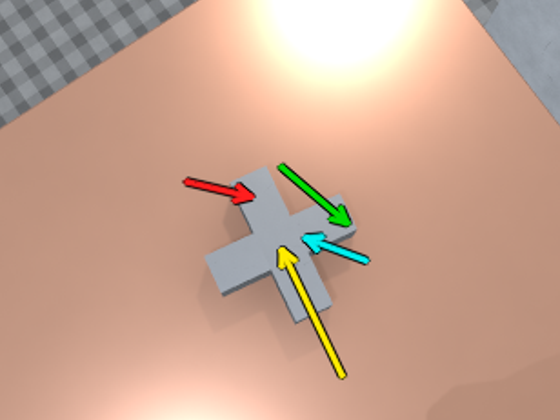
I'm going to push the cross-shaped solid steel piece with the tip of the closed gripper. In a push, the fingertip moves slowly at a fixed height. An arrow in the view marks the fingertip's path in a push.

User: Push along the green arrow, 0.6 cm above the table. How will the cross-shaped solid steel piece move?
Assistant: It slides, and turns clockwise by about 25° (seen from above).
